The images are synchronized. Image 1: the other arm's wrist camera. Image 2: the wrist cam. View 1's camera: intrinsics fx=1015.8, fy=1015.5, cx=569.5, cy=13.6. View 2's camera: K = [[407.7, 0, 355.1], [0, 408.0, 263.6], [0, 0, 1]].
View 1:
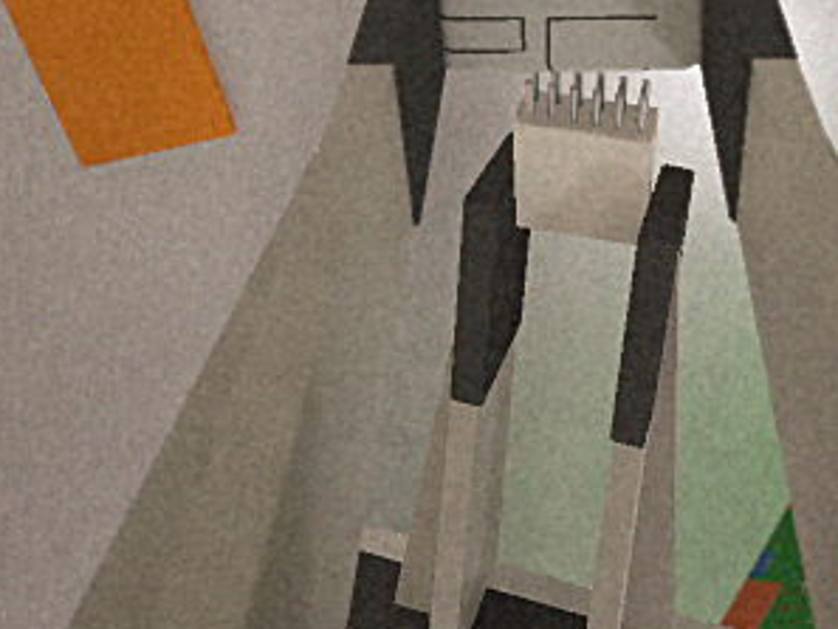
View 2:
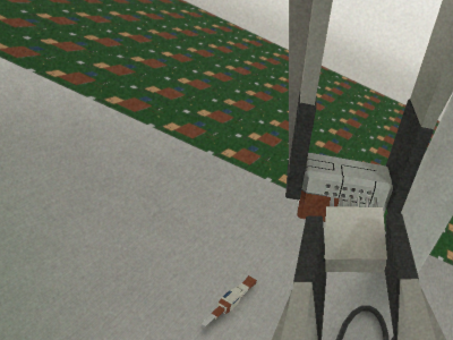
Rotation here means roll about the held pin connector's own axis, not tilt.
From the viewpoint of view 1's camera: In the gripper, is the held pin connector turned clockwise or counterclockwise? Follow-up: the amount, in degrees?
counterclockwise, 4 deg
